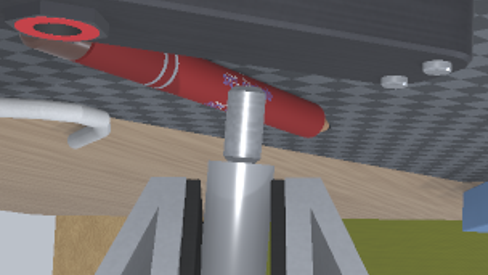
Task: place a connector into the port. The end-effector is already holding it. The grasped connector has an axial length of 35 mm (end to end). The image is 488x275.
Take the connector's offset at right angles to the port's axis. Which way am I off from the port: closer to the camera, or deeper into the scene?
Deeper into the scene.
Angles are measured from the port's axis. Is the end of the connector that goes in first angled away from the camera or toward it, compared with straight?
toward
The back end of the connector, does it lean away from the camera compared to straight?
Yes
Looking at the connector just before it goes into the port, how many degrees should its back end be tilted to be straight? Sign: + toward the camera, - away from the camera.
+7°
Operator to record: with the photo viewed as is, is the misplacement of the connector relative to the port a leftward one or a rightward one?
Rightward
